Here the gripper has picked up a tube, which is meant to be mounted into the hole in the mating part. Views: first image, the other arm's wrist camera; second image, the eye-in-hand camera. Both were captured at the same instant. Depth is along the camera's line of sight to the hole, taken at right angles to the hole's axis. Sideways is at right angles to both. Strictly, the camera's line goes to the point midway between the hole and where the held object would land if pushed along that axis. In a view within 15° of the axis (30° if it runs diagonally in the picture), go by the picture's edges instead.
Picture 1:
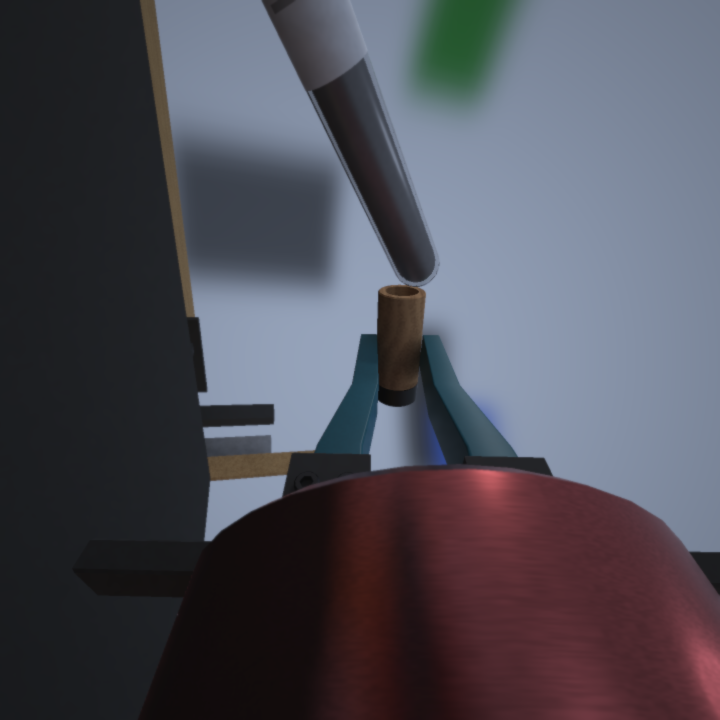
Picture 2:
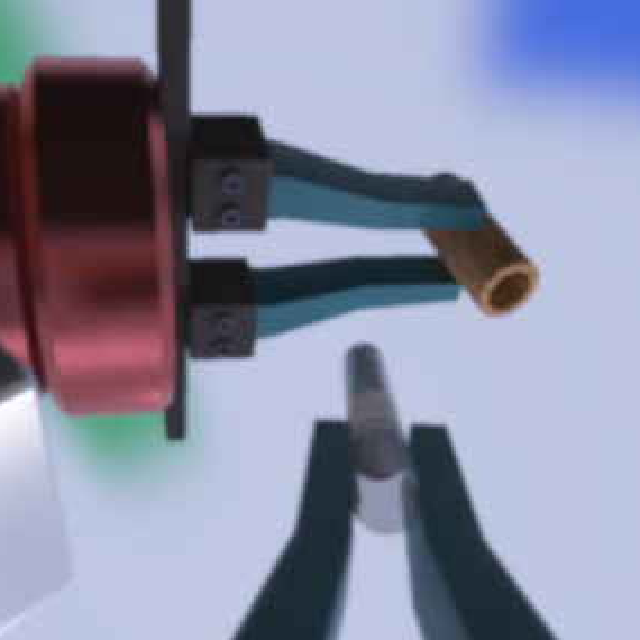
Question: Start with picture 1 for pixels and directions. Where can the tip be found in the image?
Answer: (423, 280)

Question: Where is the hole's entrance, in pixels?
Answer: (402, 290)

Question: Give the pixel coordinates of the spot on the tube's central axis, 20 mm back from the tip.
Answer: (384, 188)

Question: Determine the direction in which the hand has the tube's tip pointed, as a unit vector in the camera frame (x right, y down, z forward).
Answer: [0.42, 0.57, 0.71]

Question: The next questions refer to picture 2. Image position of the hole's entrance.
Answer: (509, 291)

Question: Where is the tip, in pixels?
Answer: (362, 358)

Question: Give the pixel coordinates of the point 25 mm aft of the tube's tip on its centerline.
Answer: (368, 394)

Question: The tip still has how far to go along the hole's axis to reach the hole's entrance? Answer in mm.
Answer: 15.5 mm

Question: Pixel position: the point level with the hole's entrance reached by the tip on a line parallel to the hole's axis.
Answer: (336, 313)

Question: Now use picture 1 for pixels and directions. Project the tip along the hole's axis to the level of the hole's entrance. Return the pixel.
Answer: (416, 350)

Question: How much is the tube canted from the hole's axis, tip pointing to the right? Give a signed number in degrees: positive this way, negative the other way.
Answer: 22

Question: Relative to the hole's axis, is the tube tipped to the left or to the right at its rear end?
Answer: Left

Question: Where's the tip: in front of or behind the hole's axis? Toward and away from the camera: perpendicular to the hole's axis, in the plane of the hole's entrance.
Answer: In front

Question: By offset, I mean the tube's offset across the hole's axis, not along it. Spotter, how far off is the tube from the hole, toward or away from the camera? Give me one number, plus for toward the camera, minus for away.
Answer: +44.4 mm

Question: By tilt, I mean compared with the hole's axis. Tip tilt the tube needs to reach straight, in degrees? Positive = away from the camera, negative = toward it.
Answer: -27°
